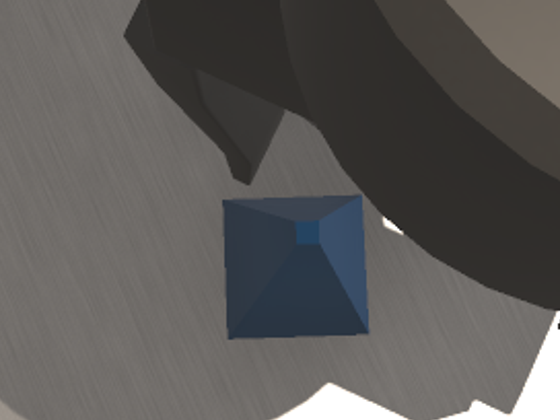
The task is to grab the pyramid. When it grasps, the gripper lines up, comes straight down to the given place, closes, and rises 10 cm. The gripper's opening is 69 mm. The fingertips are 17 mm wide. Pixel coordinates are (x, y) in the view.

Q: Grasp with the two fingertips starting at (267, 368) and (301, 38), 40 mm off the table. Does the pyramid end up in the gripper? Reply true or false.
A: true
